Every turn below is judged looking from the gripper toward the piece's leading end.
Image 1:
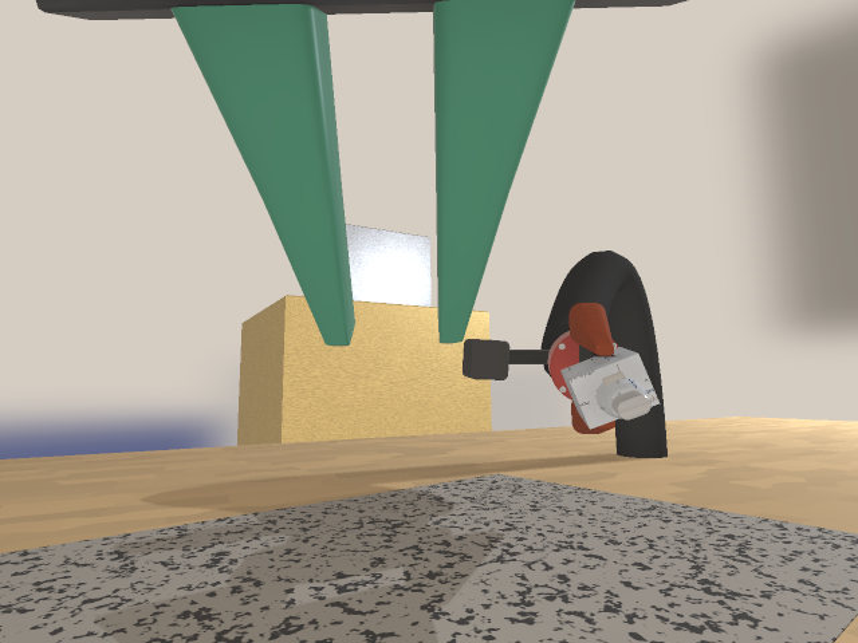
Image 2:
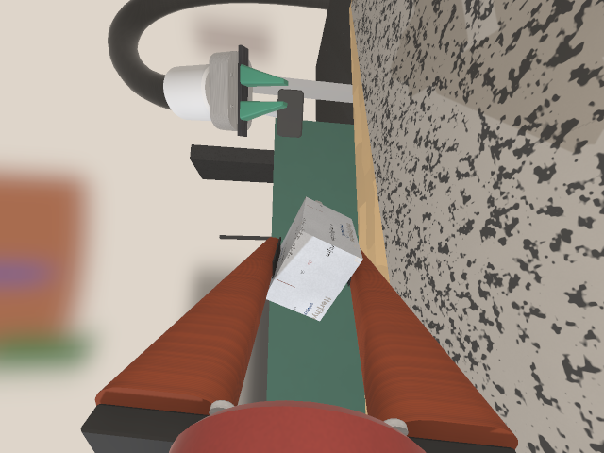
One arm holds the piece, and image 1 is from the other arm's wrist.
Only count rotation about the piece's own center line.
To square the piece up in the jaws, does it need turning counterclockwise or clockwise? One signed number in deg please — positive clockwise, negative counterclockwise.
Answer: -21
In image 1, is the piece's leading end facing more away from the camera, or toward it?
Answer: Toward
